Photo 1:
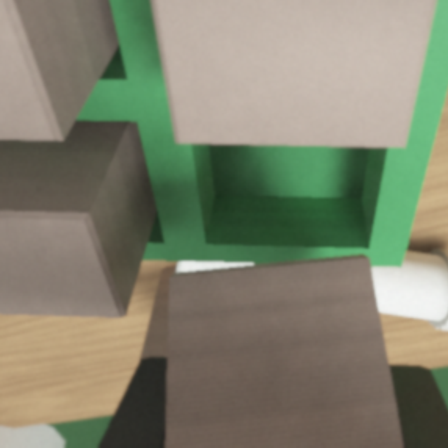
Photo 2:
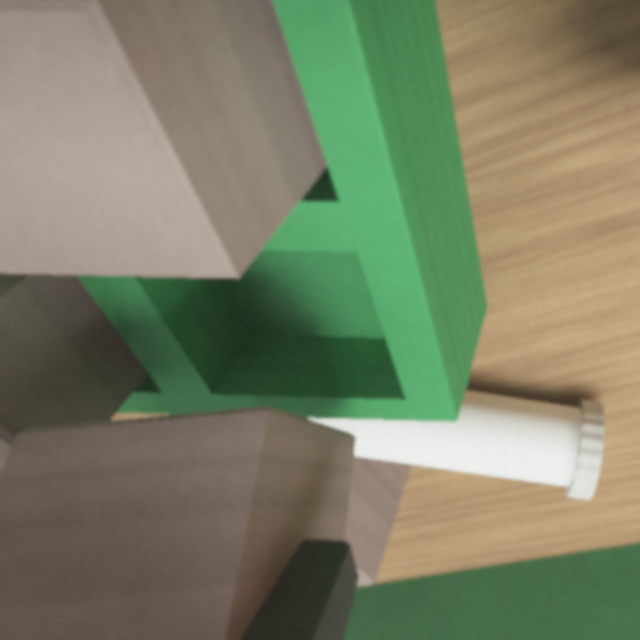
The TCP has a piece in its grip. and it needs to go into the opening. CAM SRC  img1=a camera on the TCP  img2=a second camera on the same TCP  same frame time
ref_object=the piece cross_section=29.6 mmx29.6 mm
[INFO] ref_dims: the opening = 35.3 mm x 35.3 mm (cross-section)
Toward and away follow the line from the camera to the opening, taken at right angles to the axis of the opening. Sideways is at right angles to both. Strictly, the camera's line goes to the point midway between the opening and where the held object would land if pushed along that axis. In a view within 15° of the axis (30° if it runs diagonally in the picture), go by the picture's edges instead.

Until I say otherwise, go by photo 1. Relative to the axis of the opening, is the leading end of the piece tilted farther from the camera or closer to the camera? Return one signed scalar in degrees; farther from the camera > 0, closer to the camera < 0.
-25
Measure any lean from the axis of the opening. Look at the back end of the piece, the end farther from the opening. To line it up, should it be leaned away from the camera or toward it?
Toward it
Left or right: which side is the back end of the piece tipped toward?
Right
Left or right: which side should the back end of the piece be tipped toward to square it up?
Left
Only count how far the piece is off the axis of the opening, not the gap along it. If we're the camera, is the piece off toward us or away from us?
away from us
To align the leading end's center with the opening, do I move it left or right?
Right
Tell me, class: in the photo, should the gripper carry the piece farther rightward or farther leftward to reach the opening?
It should carry it farther rightward.
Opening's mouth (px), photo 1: [288, 192]
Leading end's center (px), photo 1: [270, 274]
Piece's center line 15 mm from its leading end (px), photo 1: [278, 376]
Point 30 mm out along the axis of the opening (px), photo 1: [286, 359]
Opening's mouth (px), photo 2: [276, 331]
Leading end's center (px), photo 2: [216, 430]
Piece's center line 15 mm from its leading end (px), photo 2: [187, 553]
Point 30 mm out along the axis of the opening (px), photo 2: [147, 532]
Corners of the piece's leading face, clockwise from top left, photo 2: [30, 427], [267, 405], [351, 432], [177, 449]
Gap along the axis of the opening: 14.4 mm
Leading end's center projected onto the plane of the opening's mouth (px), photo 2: [267, 349]
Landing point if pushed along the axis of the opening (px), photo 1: [273, 206]
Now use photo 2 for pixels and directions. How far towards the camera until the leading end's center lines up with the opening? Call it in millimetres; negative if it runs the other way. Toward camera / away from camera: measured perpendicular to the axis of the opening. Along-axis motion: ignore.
5.3
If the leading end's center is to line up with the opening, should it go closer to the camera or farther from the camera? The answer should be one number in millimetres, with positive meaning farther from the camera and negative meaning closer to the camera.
-5.3
